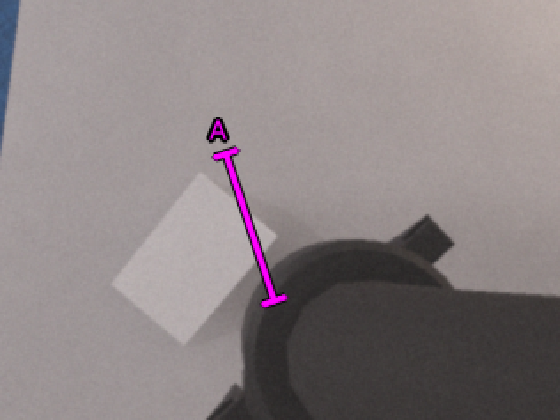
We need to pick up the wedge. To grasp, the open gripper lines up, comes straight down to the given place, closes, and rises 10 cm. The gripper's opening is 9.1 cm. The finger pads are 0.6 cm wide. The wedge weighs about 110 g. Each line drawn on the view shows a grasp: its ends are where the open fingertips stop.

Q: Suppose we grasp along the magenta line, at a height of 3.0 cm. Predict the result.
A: It slips out as the fingers close.
